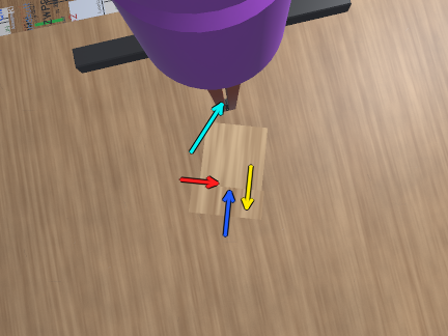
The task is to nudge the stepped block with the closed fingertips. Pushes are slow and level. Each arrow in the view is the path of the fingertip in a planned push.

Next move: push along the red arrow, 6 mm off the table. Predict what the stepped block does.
It slides along with almost no turn.
